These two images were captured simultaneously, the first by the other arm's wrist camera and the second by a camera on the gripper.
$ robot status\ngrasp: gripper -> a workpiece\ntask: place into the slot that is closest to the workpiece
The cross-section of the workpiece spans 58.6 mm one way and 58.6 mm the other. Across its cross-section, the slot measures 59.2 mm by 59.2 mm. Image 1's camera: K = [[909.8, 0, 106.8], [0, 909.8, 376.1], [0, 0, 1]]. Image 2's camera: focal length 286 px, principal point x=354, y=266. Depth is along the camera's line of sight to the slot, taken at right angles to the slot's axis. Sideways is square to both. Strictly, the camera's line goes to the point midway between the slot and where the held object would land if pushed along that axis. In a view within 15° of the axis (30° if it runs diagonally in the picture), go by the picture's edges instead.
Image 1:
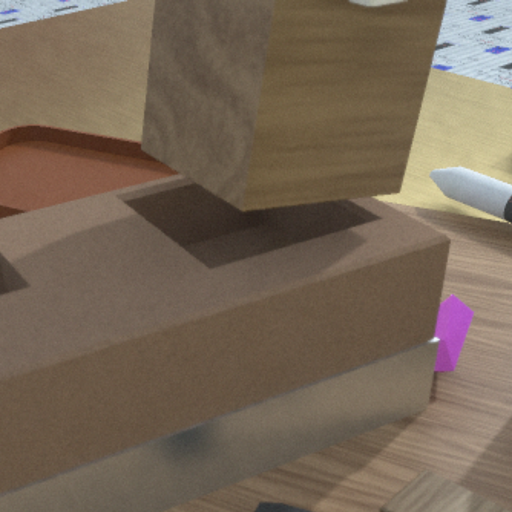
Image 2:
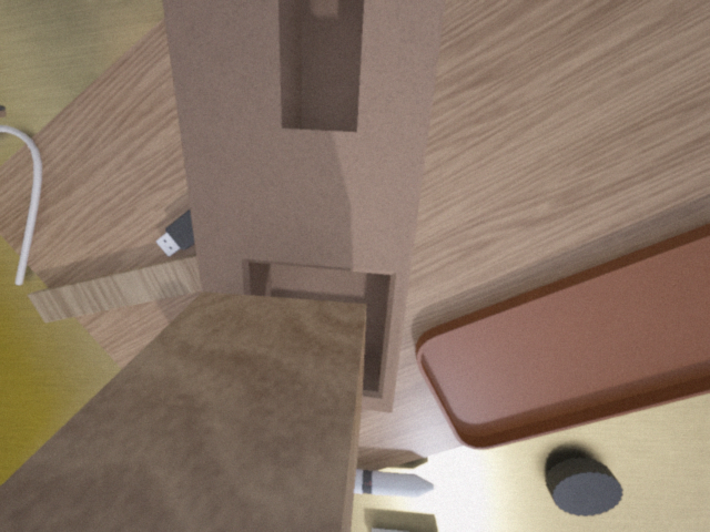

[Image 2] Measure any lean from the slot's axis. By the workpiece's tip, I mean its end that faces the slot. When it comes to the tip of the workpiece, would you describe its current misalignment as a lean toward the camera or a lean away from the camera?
Toward
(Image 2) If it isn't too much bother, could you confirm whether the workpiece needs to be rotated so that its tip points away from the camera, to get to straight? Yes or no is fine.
Yes
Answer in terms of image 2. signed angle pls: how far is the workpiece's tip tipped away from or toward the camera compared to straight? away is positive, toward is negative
-8°
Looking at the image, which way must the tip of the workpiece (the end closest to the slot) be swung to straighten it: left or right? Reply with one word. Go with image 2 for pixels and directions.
right
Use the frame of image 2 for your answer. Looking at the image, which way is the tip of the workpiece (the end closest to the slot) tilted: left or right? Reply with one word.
left
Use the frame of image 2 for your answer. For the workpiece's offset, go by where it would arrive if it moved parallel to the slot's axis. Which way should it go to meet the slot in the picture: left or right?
Right
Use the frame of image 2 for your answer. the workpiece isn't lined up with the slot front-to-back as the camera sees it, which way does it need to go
forward, toward the camera
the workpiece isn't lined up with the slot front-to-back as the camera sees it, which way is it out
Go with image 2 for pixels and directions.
back, away from the camera
